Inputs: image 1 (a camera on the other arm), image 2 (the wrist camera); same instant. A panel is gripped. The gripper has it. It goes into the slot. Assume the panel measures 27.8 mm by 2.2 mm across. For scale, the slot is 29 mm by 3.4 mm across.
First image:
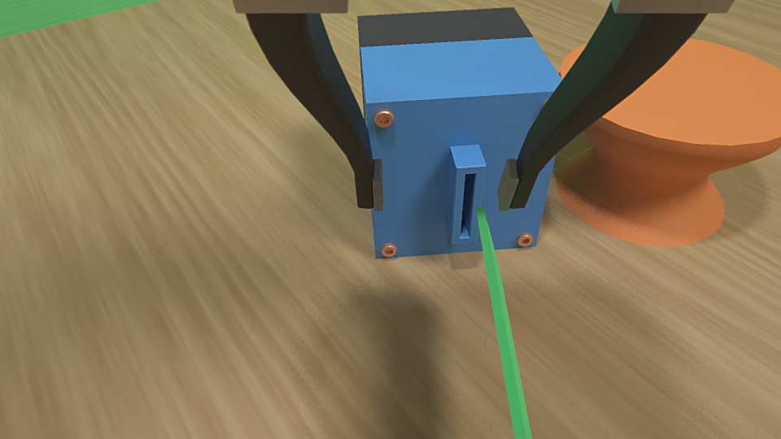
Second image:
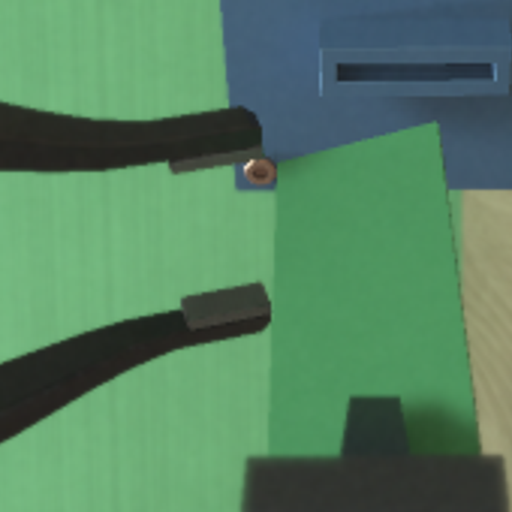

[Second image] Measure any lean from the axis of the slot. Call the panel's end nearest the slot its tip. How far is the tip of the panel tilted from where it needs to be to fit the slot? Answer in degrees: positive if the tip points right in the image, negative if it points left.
-2°
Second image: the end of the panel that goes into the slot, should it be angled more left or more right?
right
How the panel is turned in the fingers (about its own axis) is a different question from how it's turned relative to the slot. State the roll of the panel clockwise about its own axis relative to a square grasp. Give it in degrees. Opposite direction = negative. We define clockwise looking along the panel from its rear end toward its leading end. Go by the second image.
-16
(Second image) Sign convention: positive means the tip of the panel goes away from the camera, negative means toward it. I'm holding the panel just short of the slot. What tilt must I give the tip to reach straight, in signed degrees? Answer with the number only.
5
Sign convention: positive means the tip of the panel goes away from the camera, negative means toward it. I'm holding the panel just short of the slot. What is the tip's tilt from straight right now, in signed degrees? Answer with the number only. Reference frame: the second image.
-5
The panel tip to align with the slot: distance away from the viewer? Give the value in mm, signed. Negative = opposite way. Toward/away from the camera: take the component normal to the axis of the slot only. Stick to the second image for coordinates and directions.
0.6
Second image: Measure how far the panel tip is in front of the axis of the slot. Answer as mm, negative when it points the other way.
0.6
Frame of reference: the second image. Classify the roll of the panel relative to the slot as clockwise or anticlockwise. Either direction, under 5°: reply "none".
Anticlockwise
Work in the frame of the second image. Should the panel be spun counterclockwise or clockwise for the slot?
Clockwise
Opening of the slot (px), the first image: (467,207)
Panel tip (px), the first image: (488,239)
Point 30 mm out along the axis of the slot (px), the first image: (485,270)
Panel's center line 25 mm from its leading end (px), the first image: (500,307)
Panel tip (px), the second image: (358,146)
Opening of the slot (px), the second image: (416,73)
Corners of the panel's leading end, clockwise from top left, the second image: (277,161), (437,120), (440,131), (281,172)
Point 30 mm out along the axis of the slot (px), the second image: (421,157)
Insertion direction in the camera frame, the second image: [-0.01, -0.62, 0.78]
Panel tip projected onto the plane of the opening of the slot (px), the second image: (359,72)
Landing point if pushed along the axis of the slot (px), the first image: (470,183)
